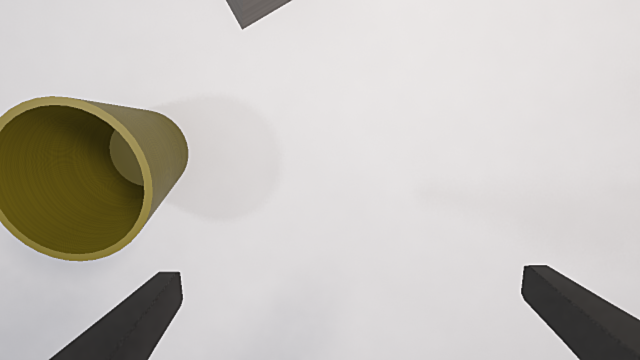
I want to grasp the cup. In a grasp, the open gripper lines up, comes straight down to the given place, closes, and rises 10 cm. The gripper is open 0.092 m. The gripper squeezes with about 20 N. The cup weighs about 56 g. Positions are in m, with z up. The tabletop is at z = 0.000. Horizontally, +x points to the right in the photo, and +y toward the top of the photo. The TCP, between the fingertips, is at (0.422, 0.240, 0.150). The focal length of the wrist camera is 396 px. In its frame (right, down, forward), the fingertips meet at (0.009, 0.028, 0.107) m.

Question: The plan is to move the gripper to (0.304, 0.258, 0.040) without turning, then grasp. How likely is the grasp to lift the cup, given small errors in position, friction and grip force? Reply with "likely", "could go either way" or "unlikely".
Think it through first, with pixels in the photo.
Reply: Open fingertips: (26, 151) and (199, 148)
Their height above the table: 0.040 m
Way in: clear.
The fingers overlap it by 0.043 m from their tips.
Width at the pads: 0.072 m
Once gripped, the pads press on it about 10° from head-on.
Weight: about 56 g
Center of mass: (117, 163), 0.007 m horizontally from the middle of where it's gripped
The pads can hold that.
Answer: likely
